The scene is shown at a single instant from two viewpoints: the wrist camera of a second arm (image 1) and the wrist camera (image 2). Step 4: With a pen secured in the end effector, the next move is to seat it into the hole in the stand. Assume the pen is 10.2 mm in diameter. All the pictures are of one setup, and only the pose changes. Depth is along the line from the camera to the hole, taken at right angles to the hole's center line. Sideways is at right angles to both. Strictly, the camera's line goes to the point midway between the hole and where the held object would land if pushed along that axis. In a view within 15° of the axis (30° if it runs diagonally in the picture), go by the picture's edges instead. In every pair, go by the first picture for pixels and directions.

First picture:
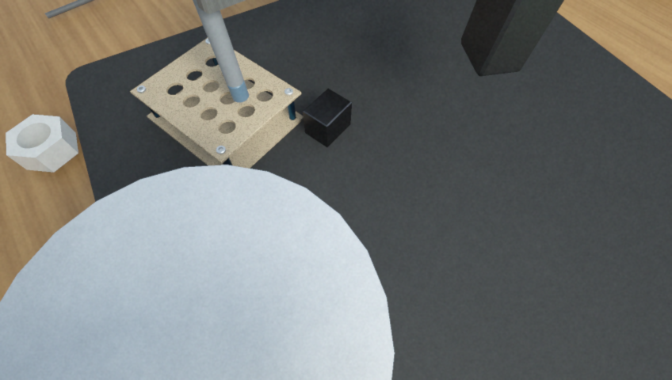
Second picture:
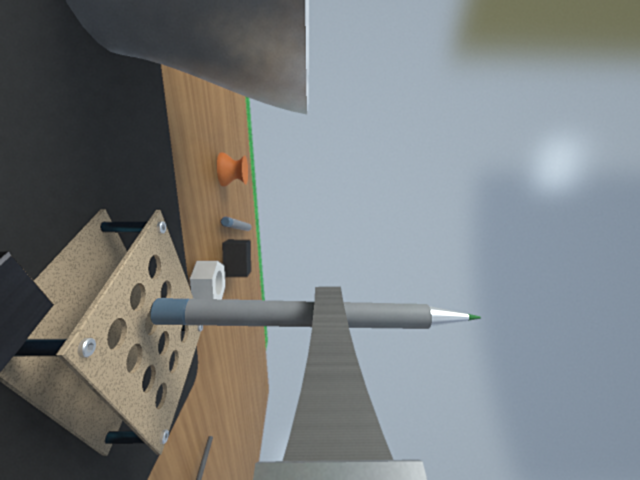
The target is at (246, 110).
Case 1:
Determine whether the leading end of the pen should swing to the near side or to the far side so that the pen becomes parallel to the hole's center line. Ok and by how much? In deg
2° to the far side
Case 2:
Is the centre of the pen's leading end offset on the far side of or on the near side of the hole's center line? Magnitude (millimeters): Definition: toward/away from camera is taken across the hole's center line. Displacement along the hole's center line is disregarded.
6.0 mm to the far side
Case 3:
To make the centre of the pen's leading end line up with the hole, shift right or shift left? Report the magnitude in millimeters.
0.6 mm right
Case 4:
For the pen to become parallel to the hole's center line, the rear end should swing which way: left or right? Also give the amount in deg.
2° right
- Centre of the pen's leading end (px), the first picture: (241, 97)

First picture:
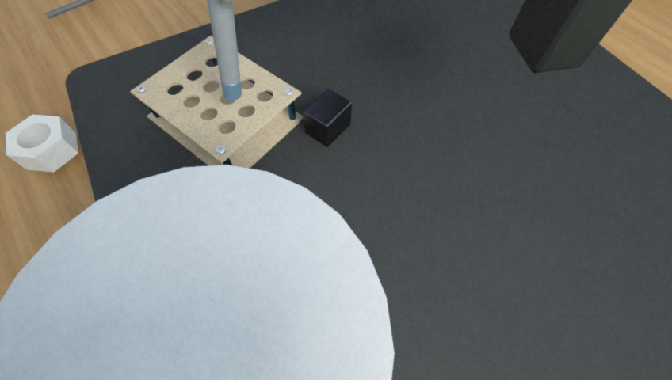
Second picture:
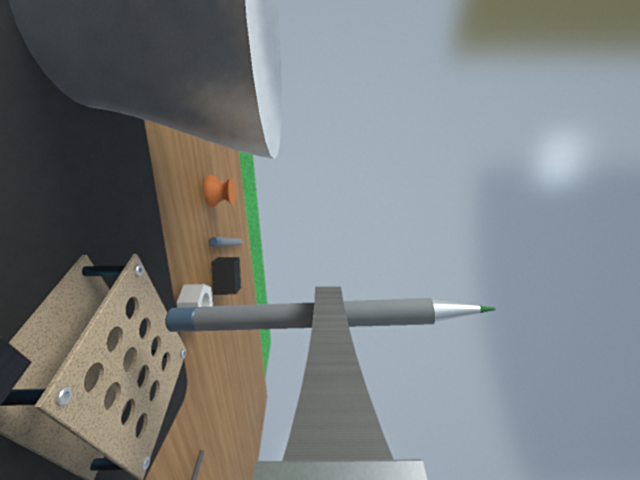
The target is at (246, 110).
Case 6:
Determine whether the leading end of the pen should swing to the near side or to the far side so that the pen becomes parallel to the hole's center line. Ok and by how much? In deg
4° to the near side
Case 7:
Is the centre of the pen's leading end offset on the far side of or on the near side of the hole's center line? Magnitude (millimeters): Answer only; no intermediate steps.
6.3 mm to the near side
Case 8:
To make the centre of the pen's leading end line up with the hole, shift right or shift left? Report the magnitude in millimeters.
4.6 mm right
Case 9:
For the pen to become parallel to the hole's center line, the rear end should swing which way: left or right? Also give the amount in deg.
8° left
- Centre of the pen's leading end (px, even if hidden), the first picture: (232, 94)

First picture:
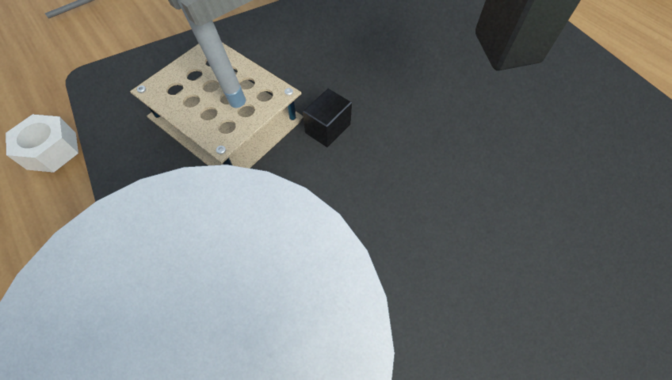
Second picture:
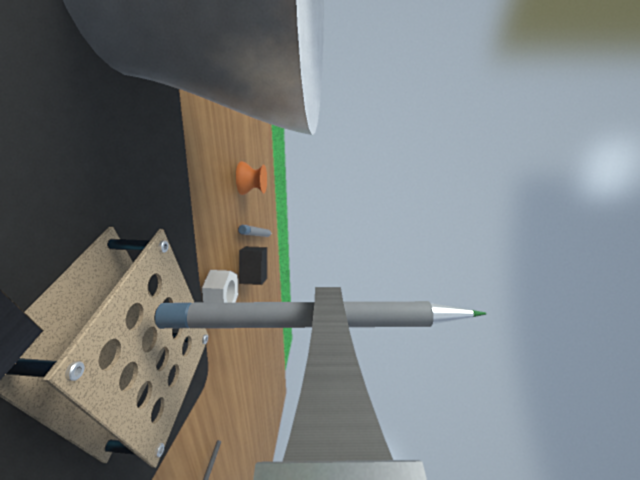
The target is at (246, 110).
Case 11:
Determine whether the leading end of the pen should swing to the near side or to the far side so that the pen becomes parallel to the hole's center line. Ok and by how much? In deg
2° to the near side
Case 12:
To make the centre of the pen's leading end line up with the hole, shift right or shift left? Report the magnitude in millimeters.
3.1 mm right
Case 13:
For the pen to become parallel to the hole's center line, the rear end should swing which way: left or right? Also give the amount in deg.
5° right
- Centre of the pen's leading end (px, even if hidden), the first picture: (238, 102)

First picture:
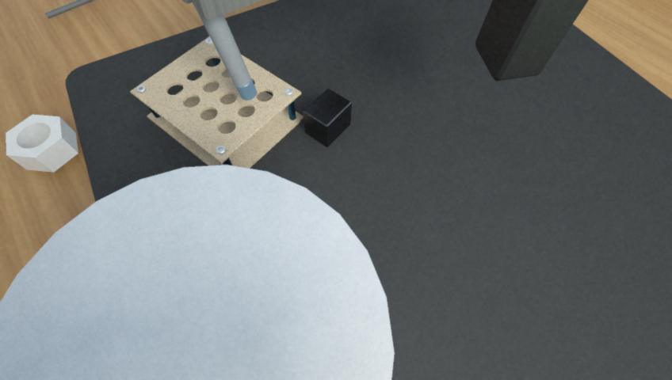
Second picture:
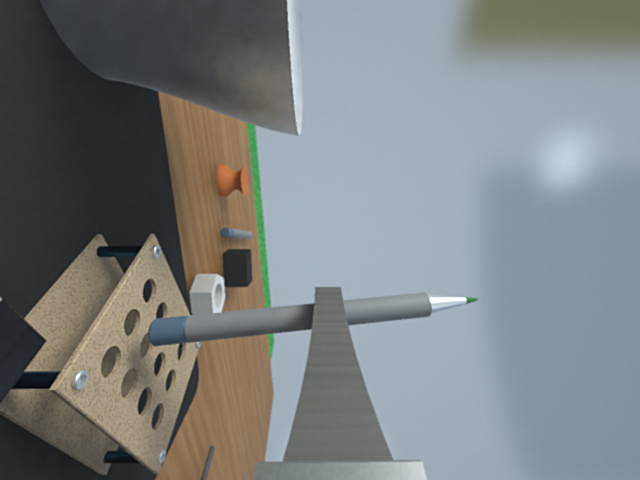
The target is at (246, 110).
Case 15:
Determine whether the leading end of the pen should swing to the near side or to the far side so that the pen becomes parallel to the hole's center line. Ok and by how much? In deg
3° to the near side
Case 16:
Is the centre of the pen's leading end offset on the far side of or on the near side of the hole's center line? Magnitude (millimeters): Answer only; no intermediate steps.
2.2 mm to the far side
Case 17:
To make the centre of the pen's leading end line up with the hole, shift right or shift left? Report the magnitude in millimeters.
4.4 mm left
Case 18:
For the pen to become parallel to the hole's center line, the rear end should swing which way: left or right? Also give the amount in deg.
7° right
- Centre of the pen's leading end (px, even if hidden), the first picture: (249, 94)
